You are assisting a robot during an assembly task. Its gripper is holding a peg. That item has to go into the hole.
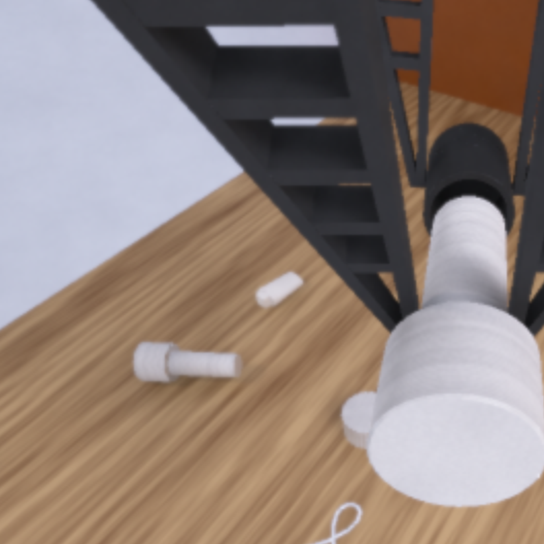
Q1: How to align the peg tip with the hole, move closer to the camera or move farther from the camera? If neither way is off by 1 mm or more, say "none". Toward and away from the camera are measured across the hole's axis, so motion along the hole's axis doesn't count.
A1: farther

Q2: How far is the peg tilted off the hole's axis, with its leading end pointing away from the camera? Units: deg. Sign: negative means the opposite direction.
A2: 0

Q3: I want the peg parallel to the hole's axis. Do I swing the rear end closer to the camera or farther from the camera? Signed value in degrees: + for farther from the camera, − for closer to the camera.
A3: 0

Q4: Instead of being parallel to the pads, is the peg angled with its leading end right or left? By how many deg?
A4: right, 2°
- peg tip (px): (468, 230)
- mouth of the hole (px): (469, 216)
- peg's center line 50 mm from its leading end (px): (461, 378)
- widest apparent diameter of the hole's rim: 78 px
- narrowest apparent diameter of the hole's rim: 71 px
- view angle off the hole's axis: 29°
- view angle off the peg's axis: 30°
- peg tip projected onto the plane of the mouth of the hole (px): (468, 202)
